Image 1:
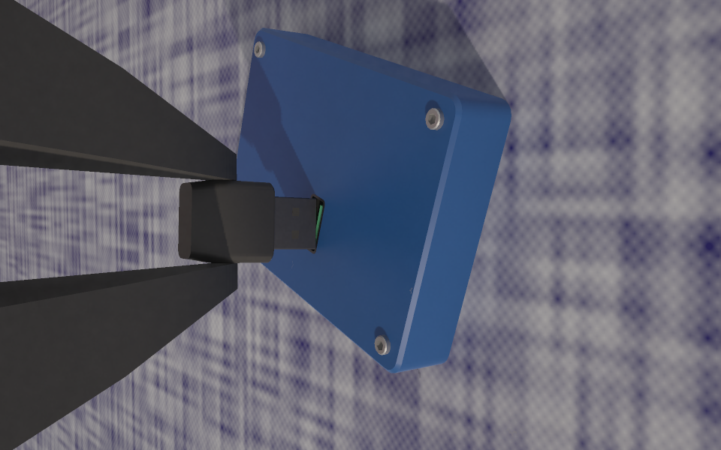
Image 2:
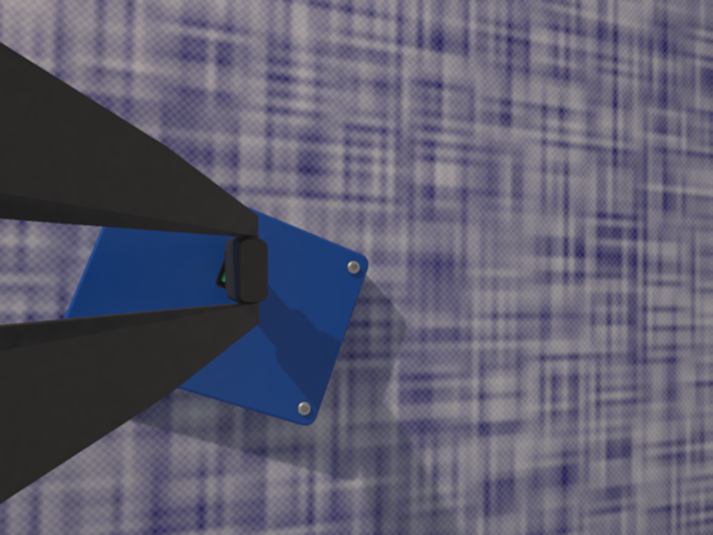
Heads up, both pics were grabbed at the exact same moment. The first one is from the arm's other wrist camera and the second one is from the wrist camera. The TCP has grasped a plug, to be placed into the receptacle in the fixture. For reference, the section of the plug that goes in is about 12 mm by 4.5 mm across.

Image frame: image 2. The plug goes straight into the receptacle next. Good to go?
No. Swing the plug's rear end 2° left and 3° toward the top of the picture, pivoting on its tip. Turn it 21° clockwise, as seen from its rear end. Then push it straight in.
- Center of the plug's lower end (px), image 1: x=311, y=223
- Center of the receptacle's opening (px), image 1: x=313, y=223
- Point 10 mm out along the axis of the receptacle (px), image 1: x=277, y=225
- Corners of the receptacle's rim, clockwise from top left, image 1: x=312, y=195, x=323, y=202, x=314, y=252, x=303, y=244
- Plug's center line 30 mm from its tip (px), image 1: x=191, y=220
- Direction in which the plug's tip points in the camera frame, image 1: [0.82, 0.02, 0.57]
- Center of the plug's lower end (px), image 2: x=231, y=267
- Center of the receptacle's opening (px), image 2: x=231, y=267
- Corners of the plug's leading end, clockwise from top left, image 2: x=224, y=248, x=239, y=248, x=239, y=286, x=224, y=287
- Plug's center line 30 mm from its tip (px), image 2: x=252, y=270
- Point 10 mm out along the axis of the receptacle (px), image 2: x=236, y=266
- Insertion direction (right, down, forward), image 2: [-0.35, 0.02, 0.94]
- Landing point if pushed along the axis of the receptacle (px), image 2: x=231, y=267
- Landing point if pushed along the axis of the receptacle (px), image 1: x=313, y=223
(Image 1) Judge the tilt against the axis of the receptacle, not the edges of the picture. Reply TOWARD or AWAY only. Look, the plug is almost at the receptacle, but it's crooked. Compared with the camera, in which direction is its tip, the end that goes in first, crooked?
TOWARD
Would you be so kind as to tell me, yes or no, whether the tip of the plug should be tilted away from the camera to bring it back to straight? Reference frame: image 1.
Yes
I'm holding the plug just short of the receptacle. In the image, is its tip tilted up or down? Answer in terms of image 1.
Down
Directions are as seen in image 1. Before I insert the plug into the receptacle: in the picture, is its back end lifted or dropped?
Lifted
